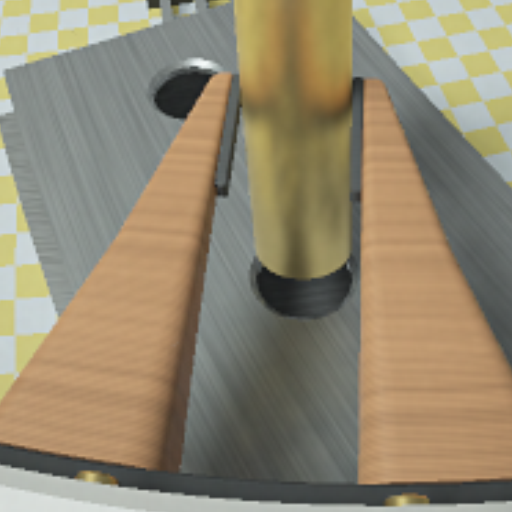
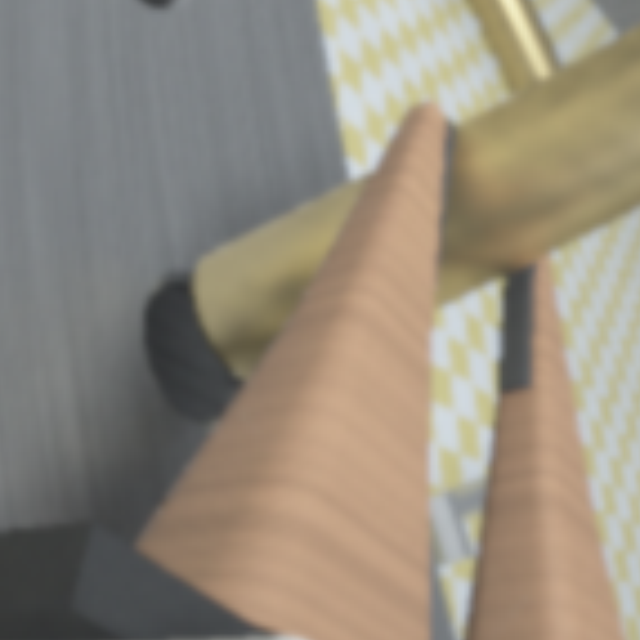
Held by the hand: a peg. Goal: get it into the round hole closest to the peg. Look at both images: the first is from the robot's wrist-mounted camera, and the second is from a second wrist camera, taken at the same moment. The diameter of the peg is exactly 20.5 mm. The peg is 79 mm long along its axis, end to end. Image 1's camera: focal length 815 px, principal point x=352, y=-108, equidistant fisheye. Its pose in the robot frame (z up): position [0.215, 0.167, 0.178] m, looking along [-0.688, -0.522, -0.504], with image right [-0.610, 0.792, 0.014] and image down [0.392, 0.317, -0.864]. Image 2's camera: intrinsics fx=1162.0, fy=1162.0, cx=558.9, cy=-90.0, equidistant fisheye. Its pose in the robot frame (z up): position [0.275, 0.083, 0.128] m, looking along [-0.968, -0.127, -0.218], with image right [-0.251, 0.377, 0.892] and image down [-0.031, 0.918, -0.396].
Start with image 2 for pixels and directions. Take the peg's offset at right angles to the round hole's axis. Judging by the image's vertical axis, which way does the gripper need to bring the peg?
Down
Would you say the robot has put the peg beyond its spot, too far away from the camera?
Yes
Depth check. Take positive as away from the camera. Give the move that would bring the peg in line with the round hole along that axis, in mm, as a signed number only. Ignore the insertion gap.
-2
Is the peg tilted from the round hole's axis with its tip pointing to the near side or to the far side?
near side
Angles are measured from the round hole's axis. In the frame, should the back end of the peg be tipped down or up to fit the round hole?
down
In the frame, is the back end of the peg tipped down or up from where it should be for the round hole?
up
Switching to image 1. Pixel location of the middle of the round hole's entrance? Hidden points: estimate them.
x=303, y=274
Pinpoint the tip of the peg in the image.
x=303, y=250
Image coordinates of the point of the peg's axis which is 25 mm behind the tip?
x=299, y=162
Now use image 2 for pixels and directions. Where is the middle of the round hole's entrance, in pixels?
x=199, y=349
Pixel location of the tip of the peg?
x=230, y=325
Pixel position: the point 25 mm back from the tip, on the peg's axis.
x=378, y=253
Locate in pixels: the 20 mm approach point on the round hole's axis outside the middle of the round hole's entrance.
x=313, y=315
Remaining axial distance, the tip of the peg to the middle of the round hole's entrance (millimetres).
5 mm
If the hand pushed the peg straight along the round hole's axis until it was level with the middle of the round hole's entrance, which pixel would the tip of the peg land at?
x=202, y=333
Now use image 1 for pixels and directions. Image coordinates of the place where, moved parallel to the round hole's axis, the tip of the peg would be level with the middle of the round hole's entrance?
x=304, y=263
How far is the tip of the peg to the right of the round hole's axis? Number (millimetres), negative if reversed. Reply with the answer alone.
0
